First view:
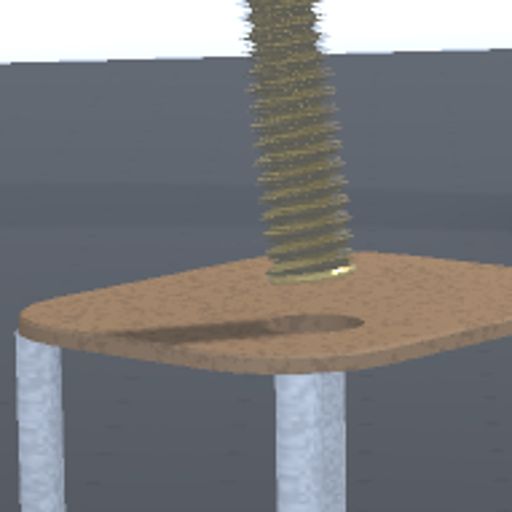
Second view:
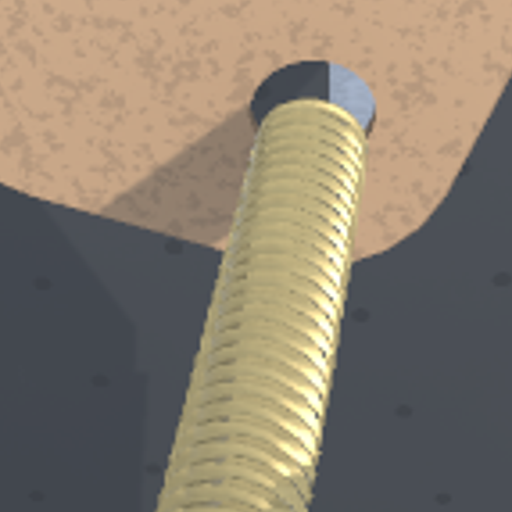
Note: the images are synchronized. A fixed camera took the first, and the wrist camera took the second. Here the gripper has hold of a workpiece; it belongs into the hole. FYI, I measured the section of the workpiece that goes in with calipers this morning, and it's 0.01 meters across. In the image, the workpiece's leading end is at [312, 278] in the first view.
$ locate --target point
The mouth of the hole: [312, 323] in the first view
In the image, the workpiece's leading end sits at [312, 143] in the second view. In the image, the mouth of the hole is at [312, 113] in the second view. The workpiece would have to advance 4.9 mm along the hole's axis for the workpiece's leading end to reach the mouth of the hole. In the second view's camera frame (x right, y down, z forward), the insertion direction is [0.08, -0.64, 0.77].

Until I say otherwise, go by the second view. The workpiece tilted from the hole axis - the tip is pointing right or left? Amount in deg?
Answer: Right, 6.9°

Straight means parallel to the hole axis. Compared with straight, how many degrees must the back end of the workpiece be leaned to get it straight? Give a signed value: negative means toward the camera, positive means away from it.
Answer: +1.7°
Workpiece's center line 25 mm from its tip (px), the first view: [285, 44]
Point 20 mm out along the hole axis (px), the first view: [309, 137]
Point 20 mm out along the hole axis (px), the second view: [312, 258]
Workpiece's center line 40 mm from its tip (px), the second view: [240, 477]
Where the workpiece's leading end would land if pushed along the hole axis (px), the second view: [312, 111]
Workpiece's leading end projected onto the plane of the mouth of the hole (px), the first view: [313, 323]
